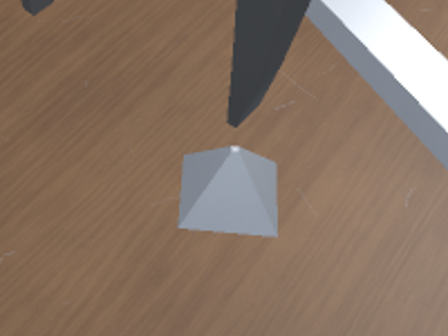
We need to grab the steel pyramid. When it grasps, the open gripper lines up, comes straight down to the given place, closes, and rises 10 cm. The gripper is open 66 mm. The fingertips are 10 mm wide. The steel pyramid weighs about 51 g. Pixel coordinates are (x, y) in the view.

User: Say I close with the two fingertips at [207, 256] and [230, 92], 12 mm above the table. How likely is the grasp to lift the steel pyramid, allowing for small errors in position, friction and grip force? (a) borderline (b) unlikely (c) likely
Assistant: a
